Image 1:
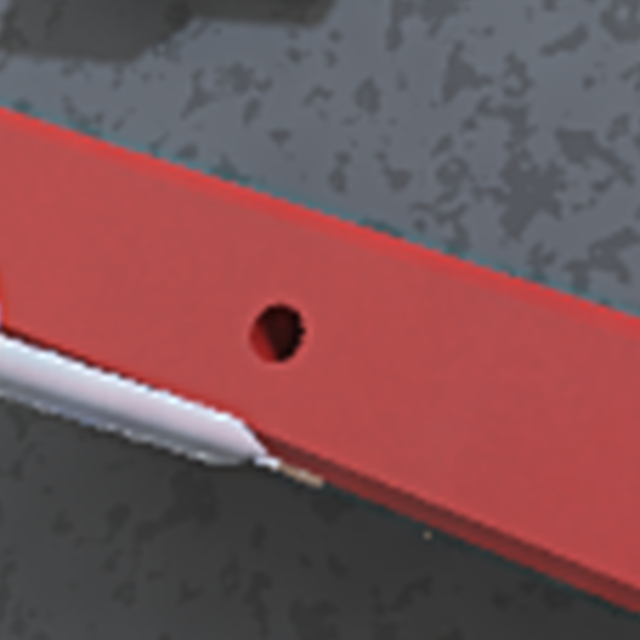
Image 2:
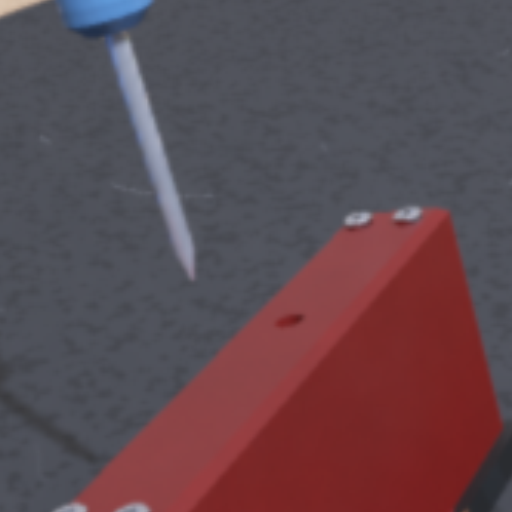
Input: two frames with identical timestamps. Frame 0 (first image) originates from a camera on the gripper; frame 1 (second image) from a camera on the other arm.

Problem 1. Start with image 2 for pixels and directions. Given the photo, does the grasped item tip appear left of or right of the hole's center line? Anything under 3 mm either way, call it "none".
Left
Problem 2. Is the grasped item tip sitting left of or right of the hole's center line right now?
Left
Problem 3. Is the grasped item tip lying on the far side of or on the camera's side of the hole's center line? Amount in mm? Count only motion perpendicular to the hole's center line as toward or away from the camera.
2.7 mm to the camera's side
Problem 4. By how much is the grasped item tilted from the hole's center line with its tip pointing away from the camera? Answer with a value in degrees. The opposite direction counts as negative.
0.0
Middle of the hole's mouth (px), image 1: (277, 333)
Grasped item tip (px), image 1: (261, 452)
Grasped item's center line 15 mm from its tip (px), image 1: (127, 408)
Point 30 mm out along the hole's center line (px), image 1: (14, 221)
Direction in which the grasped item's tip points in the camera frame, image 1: [0.56, 0.23, 0.79]
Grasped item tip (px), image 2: (192, 280)
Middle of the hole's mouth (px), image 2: (289, 320)
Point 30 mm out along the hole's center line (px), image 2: (225, 103)
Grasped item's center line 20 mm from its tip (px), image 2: (145, 131)
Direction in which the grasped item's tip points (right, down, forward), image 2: [0.25, 0.91, 0.34]
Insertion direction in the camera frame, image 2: [0.25, 0.91, 0.34]
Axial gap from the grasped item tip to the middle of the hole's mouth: 10.1 mm
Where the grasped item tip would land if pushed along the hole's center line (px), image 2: (215, 351)
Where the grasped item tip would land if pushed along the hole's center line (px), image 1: (338, 478)
